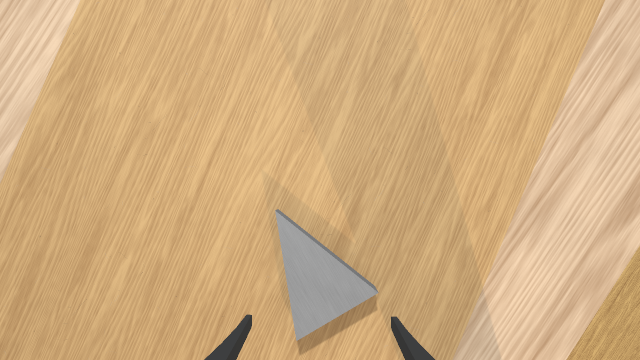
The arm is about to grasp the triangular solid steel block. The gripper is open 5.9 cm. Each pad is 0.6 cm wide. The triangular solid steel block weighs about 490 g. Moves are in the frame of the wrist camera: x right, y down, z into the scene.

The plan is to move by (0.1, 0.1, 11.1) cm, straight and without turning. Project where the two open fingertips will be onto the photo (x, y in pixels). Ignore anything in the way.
(284, 257) and (359, 258)

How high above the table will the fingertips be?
2.4 cm

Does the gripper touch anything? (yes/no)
no
